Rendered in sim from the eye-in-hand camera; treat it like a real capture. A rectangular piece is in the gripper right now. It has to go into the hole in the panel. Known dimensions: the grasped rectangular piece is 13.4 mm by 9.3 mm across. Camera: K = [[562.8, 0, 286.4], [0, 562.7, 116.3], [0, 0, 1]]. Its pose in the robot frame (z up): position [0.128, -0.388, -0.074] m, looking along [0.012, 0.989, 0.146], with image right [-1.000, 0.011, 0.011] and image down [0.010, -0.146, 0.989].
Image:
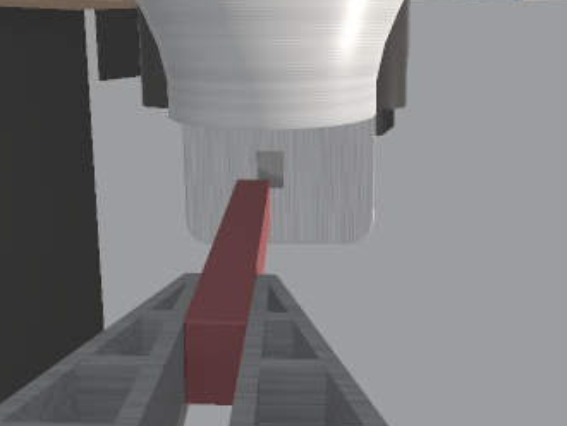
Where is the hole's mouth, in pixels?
[270, 169]
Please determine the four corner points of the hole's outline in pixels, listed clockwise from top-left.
[256, 151], [283, 150], [283, 187], [257, 188]
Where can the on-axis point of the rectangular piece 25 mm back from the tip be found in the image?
[246, 231]
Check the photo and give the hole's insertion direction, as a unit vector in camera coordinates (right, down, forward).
[0.01, -0.15, 0.99]
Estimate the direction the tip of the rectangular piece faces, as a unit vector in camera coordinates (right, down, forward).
[0.01, -0.15, 0.99]
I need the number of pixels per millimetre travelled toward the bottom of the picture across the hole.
2.7
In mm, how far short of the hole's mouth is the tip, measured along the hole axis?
Hard to tell from nearly end-on: roughly 27 to 49 mm. A look from the side would settle it.
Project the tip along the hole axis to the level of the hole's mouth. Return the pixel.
[261, 167]
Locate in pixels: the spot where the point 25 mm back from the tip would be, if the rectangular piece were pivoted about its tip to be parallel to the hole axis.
[246, 231]
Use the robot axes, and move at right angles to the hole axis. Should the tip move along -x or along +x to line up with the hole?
-x
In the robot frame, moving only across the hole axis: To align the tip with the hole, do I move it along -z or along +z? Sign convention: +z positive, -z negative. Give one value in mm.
+0.9
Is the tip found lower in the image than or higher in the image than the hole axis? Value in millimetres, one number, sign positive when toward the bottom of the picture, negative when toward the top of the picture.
-0.9
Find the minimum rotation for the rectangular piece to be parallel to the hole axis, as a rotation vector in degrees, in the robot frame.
[0, 0, 0]
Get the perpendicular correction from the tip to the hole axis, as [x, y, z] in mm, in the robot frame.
[-3.1, 0.0, 0.9]
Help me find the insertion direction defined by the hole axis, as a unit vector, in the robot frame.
[0.00, 1.00, 0.00]
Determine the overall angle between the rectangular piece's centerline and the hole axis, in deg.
0
